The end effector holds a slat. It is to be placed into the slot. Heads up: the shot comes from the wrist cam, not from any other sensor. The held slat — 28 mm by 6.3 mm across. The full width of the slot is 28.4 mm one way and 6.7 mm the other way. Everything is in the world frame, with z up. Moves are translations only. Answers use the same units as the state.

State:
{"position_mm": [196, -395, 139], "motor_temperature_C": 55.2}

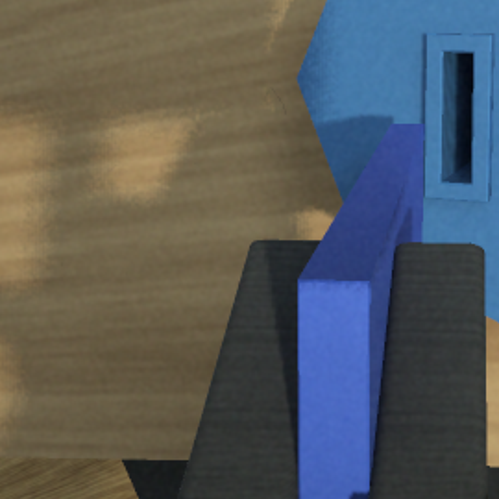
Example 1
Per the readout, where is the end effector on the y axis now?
-395
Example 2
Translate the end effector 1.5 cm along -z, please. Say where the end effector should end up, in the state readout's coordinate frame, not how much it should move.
[196, -395, 124]
